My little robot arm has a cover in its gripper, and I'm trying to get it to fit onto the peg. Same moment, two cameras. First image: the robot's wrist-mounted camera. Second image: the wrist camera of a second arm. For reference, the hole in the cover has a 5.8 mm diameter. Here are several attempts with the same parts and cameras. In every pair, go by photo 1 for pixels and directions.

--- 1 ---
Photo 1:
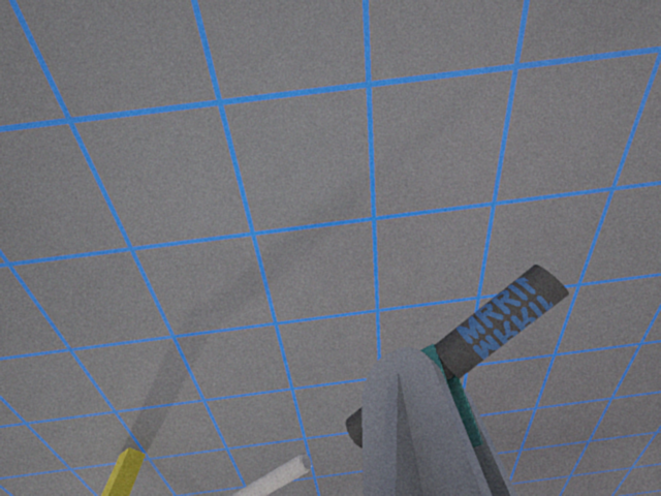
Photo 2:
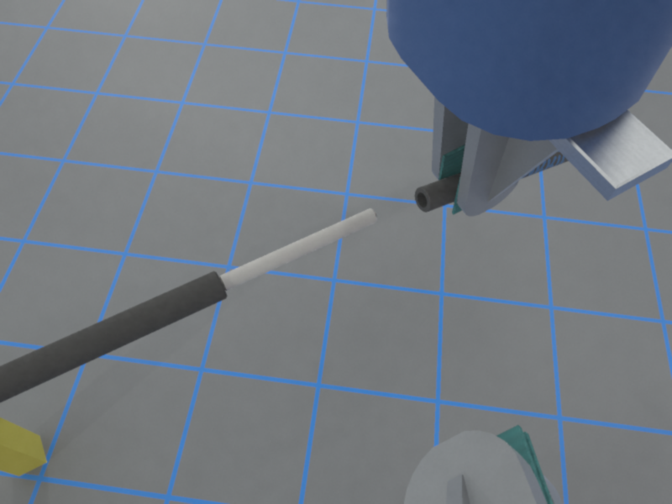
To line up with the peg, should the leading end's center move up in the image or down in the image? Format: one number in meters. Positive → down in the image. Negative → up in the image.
0.000
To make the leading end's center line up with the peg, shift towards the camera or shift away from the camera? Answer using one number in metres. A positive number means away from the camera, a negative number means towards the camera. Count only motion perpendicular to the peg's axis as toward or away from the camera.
-0.002
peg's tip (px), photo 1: (306, 461)

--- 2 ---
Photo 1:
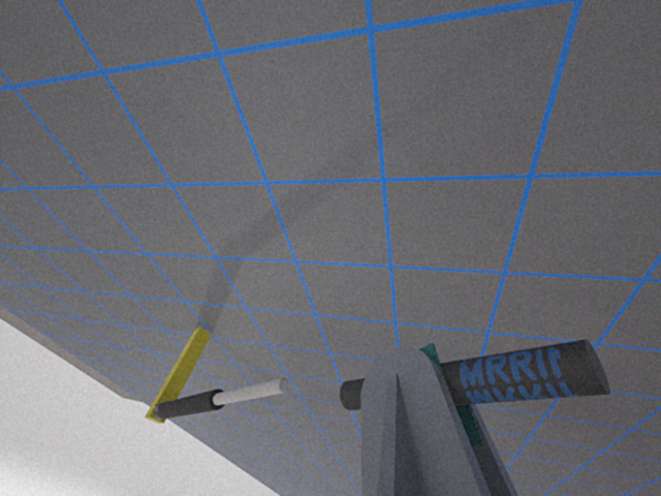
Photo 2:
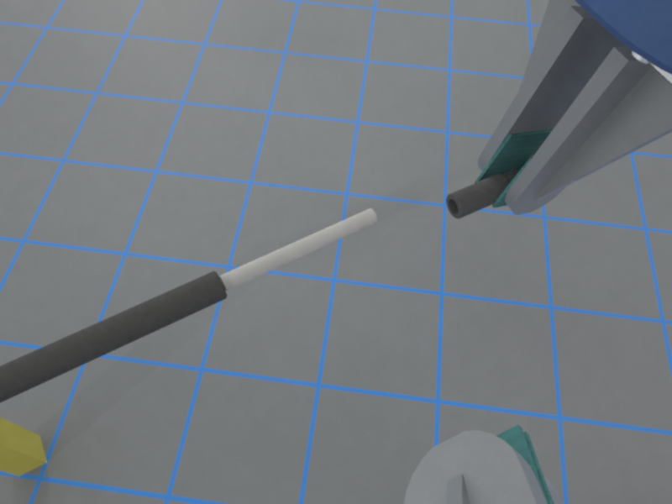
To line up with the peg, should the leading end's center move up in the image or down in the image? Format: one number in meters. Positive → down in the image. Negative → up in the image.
-0.007
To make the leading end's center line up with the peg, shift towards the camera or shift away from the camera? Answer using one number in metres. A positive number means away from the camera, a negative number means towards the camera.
-0.009
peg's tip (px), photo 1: (283, 385)

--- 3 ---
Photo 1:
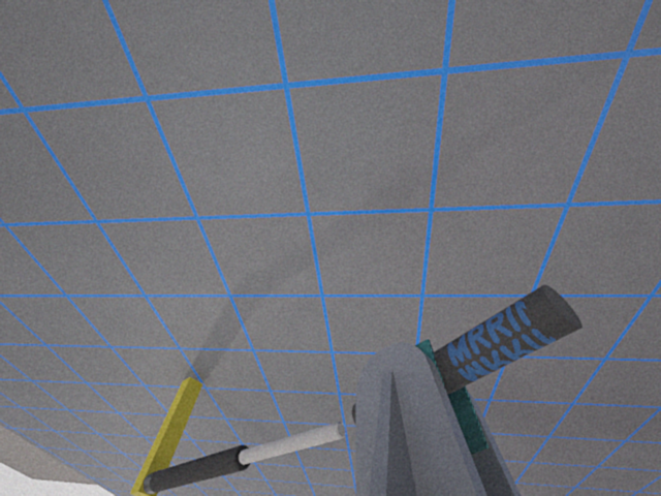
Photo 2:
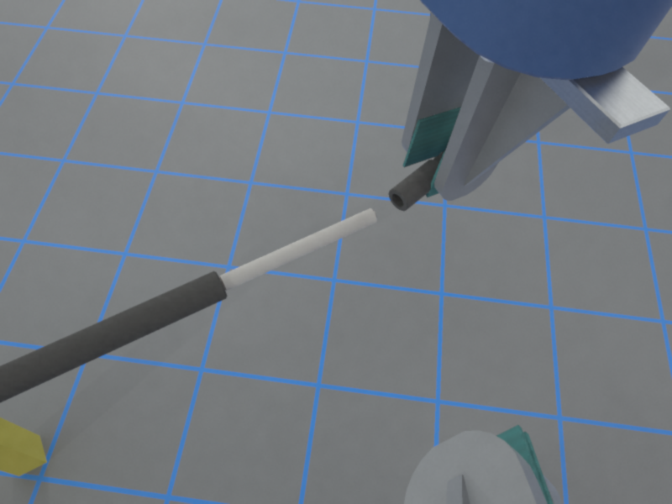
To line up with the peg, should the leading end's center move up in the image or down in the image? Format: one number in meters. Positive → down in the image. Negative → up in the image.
+0.002
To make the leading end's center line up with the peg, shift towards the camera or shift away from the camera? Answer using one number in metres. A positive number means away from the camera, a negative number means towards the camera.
+0.001
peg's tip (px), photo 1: (341, 429)
